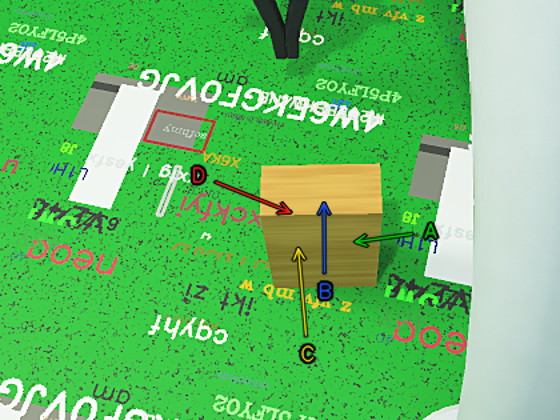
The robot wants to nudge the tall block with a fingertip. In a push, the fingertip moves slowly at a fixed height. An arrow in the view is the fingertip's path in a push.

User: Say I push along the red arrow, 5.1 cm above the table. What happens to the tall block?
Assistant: It slides along with almost no turn.
